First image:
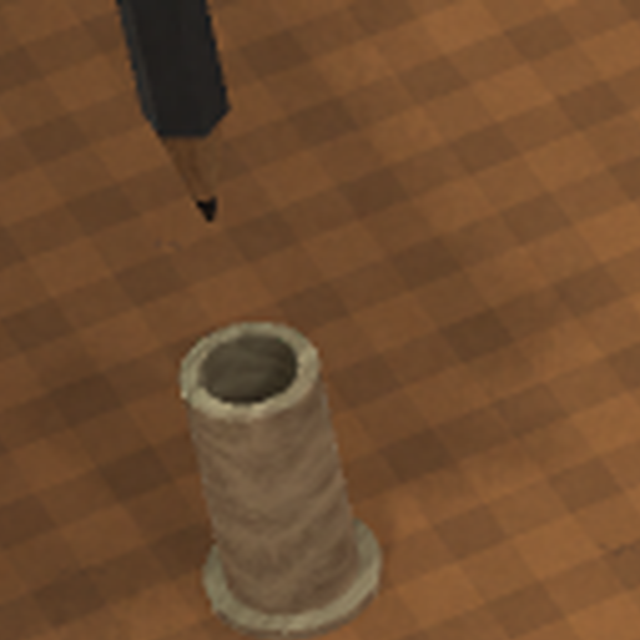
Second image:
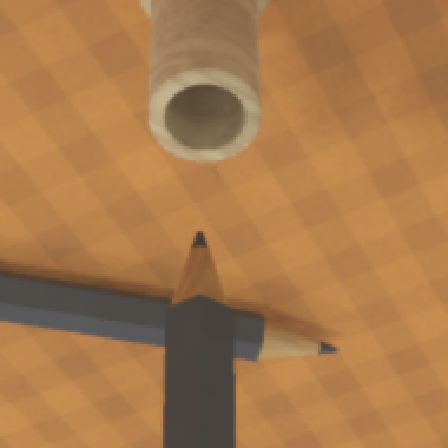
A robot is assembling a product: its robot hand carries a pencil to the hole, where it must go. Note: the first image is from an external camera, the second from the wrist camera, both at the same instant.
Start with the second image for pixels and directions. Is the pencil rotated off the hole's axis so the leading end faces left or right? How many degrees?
0°

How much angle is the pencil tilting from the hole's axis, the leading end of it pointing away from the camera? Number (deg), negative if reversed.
0

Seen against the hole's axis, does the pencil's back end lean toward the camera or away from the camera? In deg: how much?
0°
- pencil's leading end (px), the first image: (210, 219)
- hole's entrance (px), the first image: (248, 368)
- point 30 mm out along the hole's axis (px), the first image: (195, 128)
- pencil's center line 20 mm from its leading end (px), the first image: (173, 53)
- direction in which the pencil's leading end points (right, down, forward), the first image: [0.02, 0.63, 0.78]
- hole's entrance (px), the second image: (204, 119)
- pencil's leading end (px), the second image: (200, 233)
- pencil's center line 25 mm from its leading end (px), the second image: (199, 411)
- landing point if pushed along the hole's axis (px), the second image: (199, 116)
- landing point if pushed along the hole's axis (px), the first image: (244, 372)

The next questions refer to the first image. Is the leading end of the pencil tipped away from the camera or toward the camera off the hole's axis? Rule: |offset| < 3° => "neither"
neither
